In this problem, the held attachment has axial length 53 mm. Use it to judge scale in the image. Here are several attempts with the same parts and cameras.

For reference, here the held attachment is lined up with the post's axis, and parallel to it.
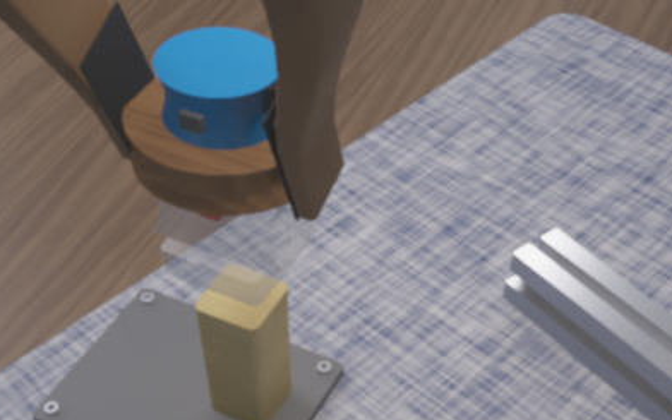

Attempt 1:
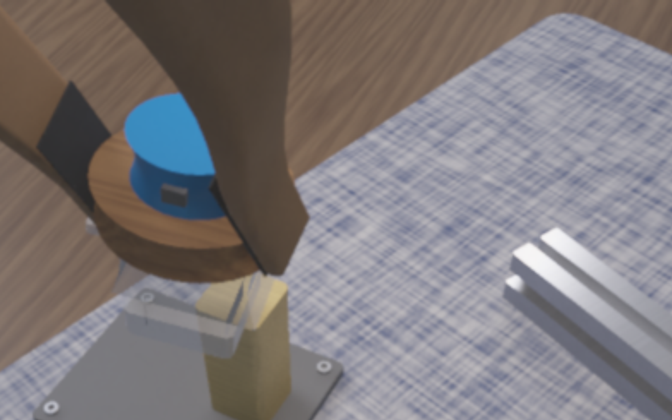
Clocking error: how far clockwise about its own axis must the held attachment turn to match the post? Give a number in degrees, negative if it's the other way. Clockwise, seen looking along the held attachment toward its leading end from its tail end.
14
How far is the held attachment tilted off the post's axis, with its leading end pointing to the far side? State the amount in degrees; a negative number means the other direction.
3
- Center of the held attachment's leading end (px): (195, 307)
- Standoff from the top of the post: 0.7 cm

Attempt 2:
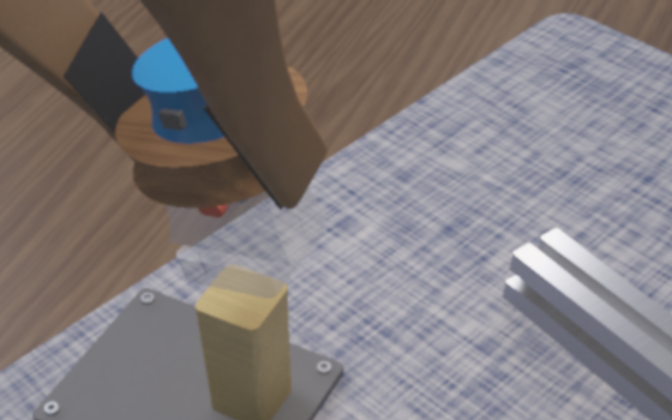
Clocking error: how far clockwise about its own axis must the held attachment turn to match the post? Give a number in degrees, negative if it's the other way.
-1
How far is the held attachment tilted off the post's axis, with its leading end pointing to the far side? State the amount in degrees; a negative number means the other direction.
-5
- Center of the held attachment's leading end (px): (255, 254)
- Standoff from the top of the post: 1.4 cm
